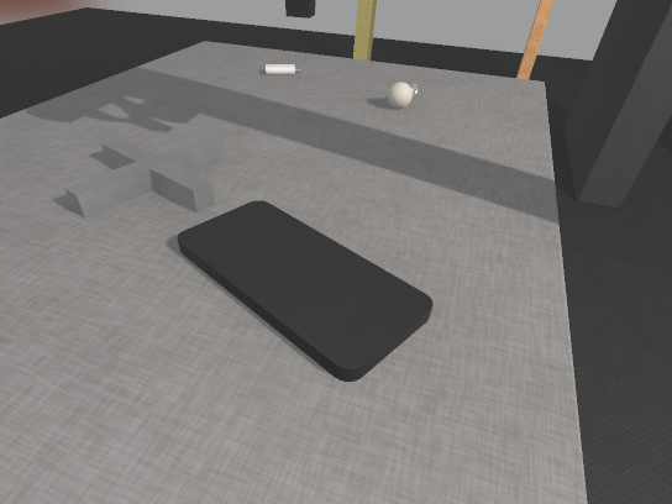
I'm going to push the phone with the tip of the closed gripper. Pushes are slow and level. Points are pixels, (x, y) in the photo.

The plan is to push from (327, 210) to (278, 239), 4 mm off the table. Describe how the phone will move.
It slides, and turns counterclockwise by about 15° (seen from above).
